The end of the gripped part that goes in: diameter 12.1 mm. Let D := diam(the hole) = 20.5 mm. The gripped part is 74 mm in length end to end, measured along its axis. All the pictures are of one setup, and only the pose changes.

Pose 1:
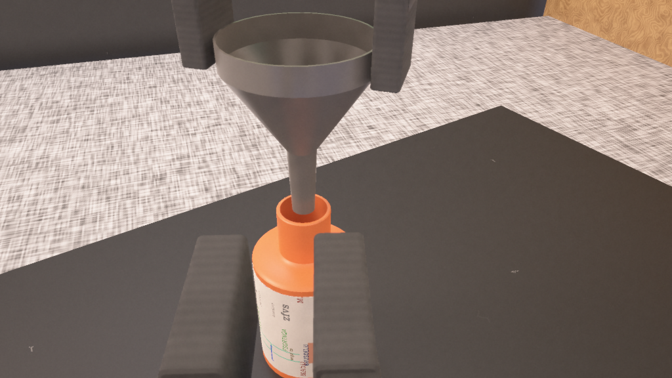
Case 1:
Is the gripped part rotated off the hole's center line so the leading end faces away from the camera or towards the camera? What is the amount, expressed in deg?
0°
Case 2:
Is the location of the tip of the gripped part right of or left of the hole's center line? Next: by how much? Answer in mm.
0.0 mm
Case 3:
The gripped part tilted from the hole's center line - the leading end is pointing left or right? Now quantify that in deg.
0°
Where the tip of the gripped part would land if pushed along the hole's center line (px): (303,208)
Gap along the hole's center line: 0.1 mm

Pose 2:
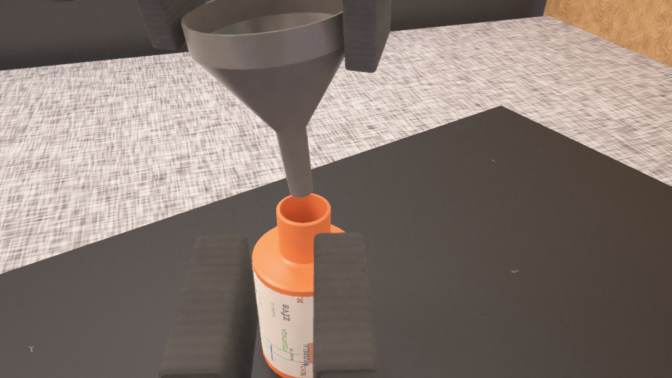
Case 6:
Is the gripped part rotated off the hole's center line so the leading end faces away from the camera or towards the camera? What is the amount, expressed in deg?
Towards, 1°
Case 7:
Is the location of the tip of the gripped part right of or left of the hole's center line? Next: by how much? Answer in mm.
Left, 0.6 mm
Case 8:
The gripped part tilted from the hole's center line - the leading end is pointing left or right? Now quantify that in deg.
Right, 7°
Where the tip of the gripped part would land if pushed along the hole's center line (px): (302,211)
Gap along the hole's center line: 10.8 mm

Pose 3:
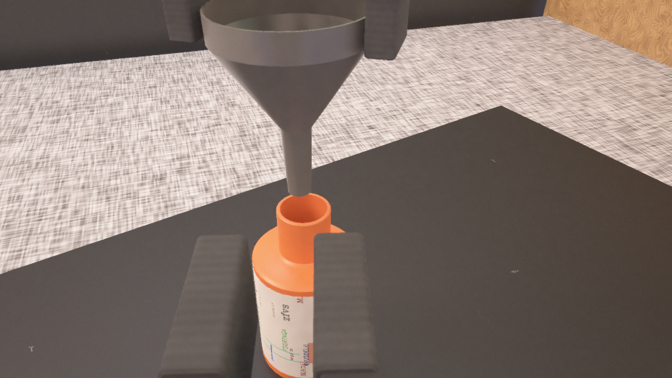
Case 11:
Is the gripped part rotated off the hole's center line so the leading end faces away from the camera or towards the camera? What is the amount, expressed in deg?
0°
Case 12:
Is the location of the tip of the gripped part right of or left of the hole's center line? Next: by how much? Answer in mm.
Left, 1.3 mm
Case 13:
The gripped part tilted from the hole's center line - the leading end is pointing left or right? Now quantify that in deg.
Right, 1°
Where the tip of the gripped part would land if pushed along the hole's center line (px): (300,209)
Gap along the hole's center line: 10.4 mm

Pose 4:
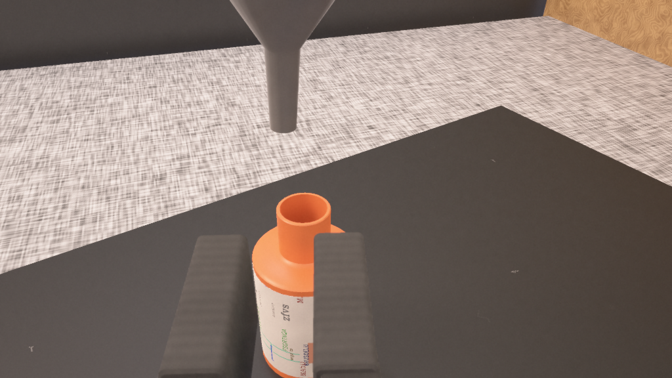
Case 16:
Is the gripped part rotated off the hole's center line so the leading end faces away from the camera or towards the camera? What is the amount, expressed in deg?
0°
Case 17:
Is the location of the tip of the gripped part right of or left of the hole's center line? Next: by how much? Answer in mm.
Left, 6.6 mm
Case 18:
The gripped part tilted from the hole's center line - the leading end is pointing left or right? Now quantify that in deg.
Left, 2°
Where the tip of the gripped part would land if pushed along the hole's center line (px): (288,220)
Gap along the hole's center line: 43.6 mm

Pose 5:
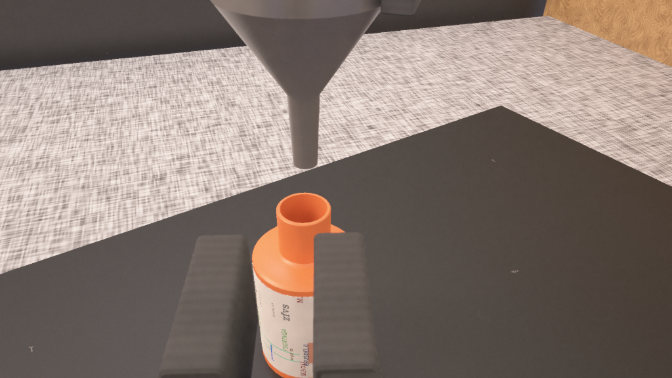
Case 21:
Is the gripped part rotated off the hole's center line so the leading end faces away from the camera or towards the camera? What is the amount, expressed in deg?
0°
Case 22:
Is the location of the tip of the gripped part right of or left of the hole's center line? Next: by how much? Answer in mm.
Right, 1.3 mm
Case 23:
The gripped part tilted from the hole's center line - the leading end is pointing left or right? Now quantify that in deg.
0°
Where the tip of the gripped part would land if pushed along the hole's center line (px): (306,212)
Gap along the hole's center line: 25.0 mm

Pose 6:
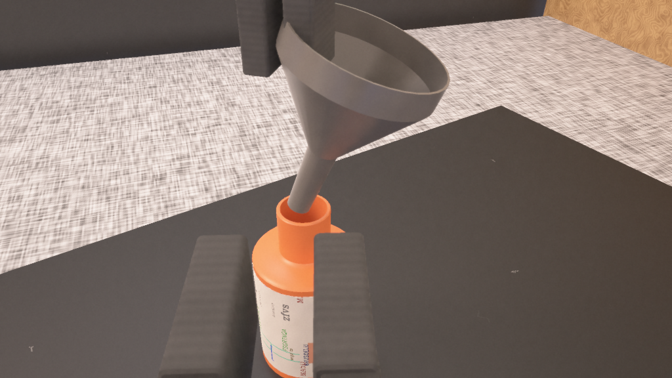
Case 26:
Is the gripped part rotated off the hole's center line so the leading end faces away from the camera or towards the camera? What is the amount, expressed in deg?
Away, 6°
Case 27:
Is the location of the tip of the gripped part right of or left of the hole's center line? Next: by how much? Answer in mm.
Left, 2.0 mm
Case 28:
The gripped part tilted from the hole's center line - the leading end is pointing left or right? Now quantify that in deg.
Left, 20°
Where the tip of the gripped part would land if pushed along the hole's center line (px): (299,217)
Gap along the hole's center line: 6.3 mm

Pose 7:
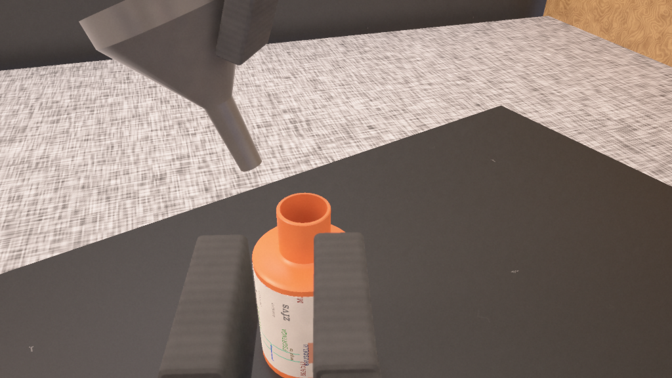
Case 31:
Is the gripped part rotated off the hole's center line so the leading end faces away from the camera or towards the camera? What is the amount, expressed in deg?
Towards, 9°
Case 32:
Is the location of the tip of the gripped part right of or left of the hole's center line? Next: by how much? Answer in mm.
Left, 20.7 mm
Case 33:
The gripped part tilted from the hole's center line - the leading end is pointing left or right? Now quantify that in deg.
Right, 21°
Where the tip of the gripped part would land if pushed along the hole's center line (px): (255,201)
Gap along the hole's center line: 18.6 mm

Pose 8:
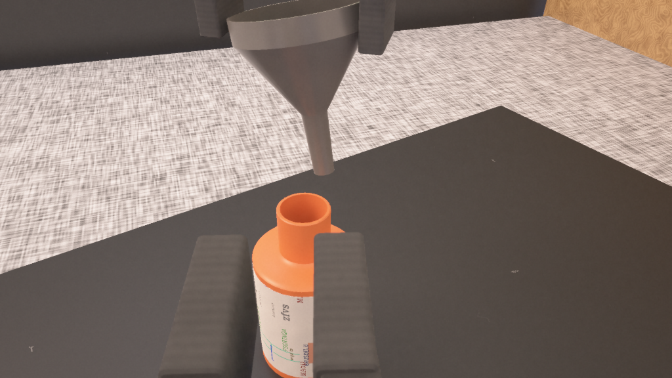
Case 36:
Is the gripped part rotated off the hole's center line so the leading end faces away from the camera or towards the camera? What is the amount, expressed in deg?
Towards, 8°
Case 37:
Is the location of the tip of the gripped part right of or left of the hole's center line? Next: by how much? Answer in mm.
Right, 9.5 mm
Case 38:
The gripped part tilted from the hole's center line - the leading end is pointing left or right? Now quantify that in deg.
Right, 8°
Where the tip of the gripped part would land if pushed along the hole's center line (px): (324,173)
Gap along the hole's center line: 1.1 mm
